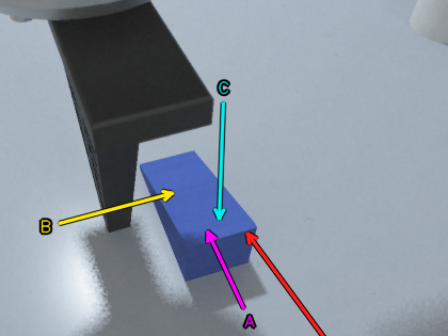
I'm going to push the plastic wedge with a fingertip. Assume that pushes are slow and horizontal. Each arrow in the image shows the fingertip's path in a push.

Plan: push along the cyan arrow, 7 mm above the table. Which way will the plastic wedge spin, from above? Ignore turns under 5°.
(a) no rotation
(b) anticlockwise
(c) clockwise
a
